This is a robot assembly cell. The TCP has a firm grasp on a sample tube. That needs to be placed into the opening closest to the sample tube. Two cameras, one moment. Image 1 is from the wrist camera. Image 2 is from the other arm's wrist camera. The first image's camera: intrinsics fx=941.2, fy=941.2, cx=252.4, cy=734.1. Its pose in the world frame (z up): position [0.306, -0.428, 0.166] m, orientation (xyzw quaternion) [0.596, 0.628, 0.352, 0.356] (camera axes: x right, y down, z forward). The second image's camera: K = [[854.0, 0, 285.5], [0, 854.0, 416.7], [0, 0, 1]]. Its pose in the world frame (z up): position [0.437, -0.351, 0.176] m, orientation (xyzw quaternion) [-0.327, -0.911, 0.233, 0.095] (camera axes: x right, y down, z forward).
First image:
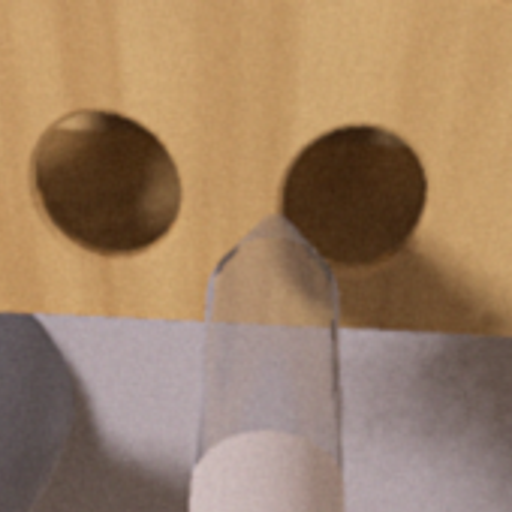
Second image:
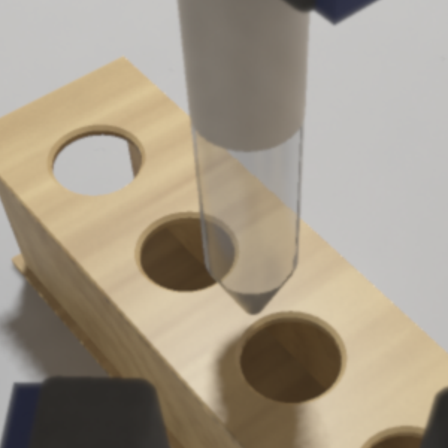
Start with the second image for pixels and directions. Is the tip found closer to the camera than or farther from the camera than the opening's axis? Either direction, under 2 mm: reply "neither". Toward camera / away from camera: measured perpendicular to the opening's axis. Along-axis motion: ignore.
Farther
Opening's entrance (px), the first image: [354, 206]
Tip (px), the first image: [274, 228]
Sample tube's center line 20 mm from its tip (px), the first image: [271, 330]
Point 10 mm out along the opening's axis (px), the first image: [356, 252]
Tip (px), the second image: [253, 306]
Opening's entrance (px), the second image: [291, 356]
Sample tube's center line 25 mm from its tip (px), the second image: [250, 212]
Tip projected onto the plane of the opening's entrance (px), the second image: [253, 321]
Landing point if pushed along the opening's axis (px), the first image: [274, 205]
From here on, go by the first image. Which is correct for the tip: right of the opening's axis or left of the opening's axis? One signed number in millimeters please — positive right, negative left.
-10.5
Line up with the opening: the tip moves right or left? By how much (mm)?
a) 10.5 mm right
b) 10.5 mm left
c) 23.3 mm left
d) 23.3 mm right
a
